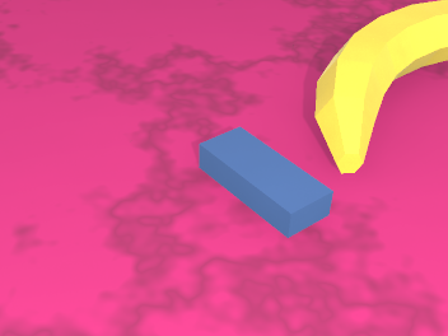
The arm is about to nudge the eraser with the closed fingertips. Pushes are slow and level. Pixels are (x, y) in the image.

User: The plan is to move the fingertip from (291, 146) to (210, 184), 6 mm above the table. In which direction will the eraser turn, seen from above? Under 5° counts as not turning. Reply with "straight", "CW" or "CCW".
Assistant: CCW
